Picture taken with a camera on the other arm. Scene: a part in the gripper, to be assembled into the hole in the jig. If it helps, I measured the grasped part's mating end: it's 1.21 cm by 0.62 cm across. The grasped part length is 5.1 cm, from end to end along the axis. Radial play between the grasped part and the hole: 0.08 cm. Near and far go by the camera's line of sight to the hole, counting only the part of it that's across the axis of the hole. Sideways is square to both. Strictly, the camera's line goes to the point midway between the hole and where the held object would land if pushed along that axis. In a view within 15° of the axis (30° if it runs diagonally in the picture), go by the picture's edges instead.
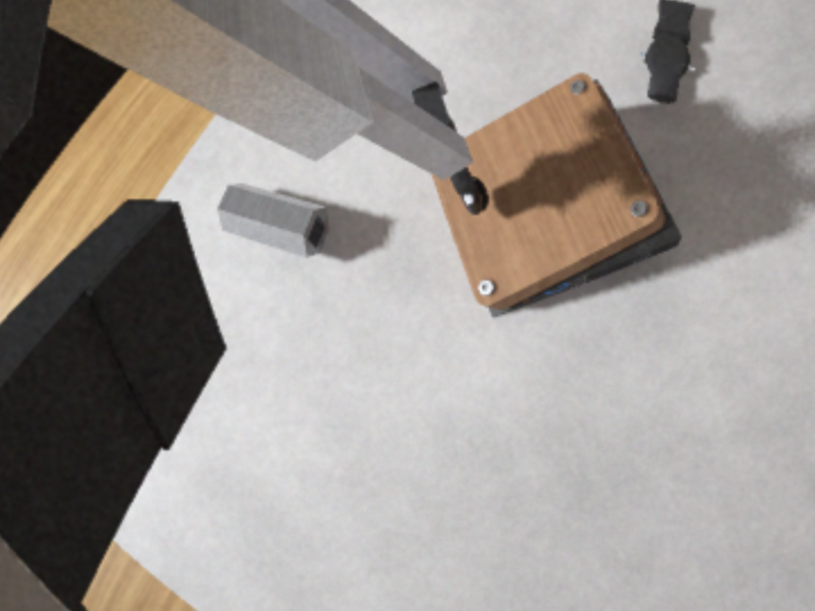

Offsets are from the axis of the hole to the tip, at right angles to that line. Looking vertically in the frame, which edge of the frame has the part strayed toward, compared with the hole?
The bottom edge
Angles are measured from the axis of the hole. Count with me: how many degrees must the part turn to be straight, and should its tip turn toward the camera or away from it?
3.5 degrees, toward the camera.
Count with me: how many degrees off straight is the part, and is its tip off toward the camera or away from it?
3.5 degrees, away from the camera.
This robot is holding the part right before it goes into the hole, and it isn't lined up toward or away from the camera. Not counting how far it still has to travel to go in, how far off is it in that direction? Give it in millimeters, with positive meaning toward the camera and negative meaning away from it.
+4.8 mm
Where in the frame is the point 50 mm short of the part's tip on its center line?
[431, 108]
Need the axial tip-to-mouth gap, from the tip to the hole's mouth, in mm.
8.2 mm
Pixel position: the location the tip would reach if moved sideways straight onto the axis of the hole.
[466, 187]
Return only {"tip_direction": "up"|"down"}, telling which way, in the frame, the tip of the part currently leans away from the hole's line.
{"tip_direction": "down"}
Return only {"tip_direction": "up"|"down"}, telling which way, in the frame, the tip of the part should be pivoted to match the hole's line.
{"tip_direction": "up"}
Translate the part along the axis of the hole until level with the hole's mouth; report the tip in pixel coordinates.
[483, 207]
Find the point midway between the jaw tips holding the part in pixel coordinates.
[444, 125]
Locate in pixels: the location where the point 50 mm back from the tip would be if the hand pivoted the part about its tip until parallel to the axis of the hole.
[388, 149]
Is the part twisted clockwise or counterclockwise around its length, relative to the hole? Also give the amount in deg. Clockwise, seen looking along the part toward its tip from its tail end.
0.0°
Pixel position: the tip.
[472, 200]
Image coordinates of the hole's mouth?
[477, 194]
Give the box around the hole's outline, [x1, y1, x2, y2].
[466, 176, 488, 211]
